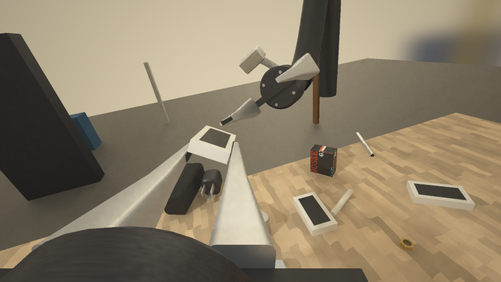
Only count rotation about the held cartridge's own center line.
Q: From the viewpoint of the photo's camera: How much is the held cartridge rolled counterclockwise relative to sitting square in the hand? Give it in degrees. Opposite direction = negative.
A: -19
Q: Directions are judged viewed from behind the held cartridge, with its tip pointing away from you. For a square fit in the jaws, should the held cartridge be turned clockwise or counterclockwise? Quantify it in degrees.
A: counterclockwise, 19°
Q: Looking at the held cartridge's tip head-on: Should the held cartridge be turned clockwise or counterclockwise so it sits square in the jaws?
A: clockwise
